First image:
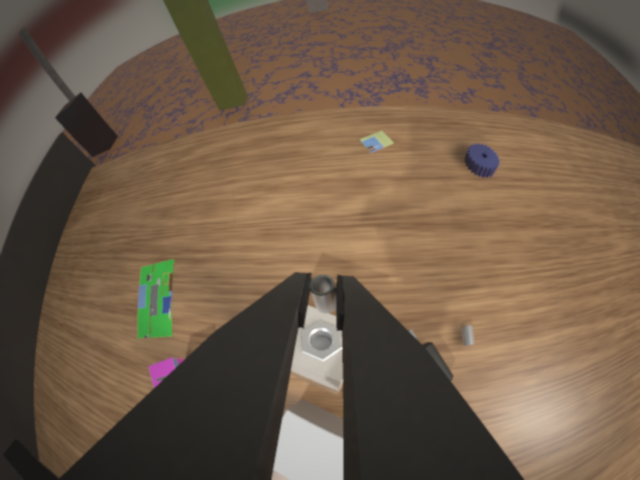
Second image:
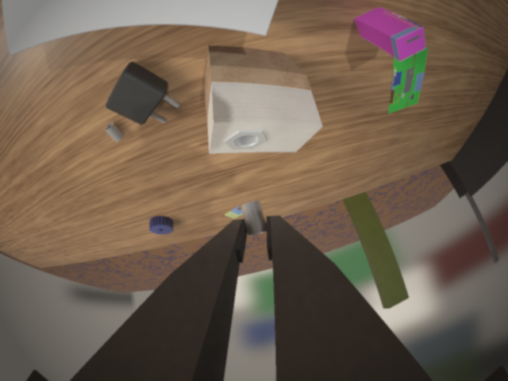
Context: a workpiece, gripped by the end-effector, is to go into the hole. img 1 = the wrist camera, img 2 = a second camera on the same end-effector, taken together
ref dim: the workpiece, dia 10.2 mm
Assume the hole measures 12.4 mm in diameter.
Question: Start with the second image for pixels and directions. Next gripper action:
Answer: Swing the workpiece's tail end 7 deg left and 2 deg to the far side, pivoting on its tip. Move the workpiece 2.2 mm right and 4.3 mm to the near side. Then guide it straight in.
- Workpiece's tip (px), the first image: (326, 303)
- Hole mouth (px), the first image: (321, 339)
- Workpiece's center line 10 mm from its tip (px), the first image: (323, 291)
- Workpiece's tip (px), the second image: (250, 204)
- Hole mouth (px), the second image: (246, 141)
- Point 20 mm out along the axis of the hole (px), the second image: (251, 176)
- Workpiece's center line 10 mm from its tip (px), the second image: (255, 222)
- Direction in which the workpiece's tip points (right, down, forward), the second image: [-0.26, -0.93, 0.25]
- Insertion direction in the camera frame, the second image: [-0.13, -0.97, 0.21]
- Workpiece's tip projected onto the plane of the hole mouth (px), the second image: (242, 145)
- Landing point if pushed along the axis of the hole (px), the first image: (326, 333)
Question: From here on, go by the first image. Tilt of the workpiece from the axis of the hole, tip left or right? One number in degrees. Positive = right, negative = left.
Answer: 8
